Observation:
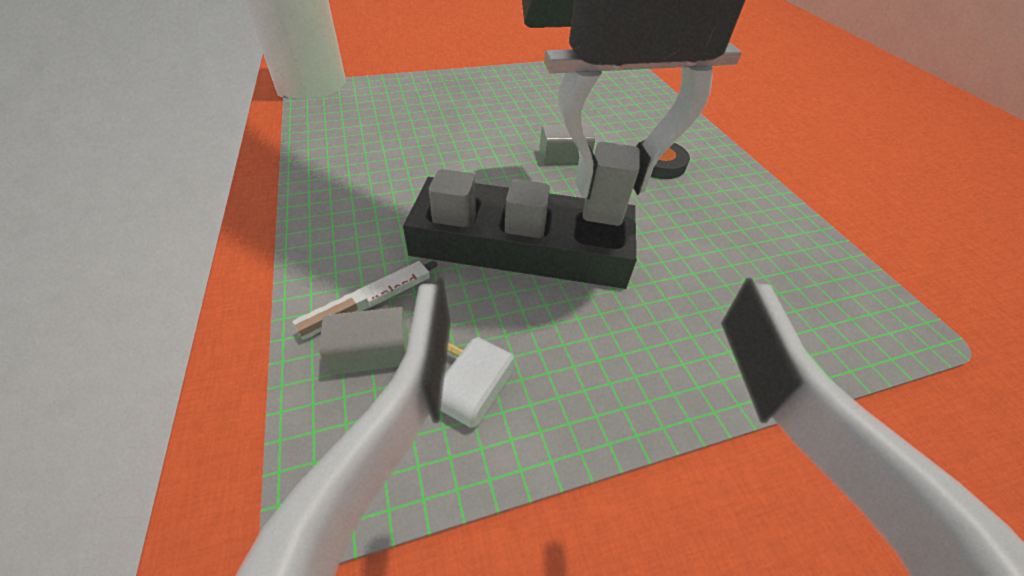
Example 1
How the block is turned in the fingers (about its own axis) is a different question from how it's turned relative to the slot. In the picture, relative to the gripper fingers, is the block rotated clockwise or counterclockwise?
It's rotated clockwise.

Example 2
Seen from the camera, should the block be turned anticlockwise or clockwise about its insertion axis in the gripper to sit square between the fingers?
Anticlockwise

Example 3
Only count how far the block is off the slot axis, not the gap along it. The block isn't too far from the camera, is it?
Yes, it is.

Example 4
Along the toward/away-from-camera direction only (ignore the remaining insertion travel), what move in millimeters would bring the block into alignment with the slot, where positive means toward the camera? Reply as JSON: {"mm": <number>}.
{"mm": 8.2}

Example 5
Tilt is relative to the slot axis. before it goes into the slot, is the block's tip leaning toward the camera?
no

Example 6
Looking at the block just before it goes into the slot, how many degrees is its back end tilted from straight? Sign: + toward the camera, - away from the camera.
+2°

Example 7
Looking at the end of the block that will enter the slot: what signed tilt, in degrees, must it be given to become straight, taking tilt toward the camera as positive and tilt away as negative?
2°
